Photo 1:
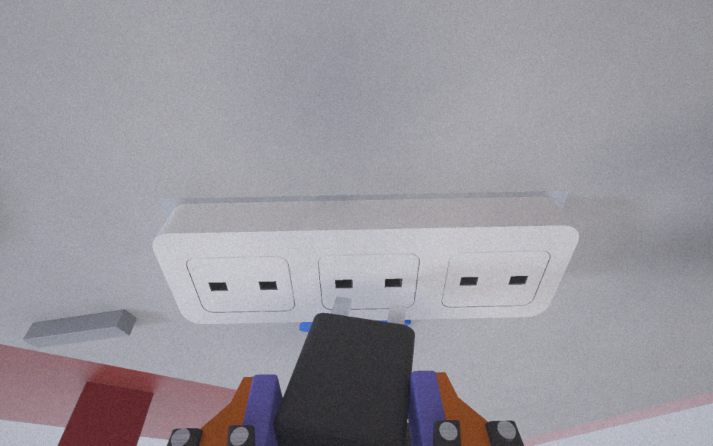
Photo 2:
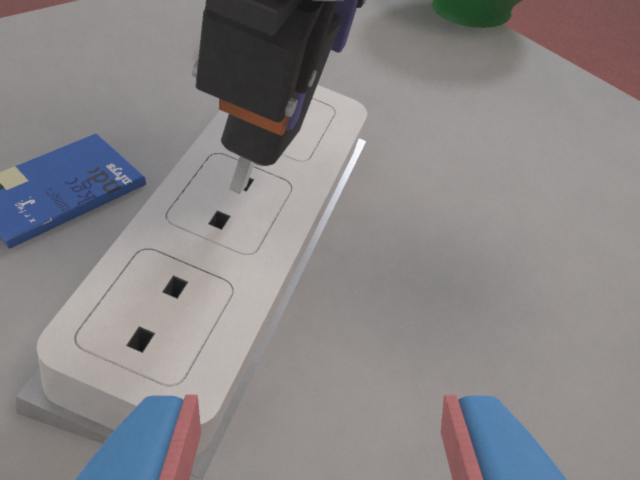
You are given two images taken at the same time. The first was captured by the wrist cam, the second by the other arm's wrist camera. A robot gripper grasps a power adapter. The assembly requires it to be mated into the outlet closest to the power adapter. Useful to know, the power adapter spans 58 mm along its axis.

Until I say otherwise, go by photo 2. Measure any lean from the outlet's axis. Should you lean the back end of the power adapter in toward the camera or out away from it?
toward
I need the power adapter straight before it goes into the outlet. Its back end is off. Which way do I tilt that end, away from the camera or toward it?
Toward the camera.
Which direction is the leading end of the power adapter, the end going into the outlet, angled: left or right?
left
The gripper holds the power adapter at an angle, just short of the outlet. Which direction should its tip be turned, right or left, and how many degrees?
Right, 6 degrees
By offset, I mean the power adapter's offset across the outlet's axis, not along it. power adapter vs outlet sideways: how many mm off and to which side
3.9 mm, right
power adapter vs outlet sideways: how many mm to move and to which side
3.9 mm, left
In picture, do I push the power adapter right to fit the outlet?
No
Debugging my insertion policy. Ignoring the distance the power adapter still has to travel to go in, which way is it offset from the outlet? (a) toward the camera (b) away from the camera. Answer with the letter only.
a
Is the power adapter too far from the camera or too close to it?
Too close to the camera, by 1.2 mm.
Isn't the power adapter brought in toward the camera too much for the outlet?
Yes
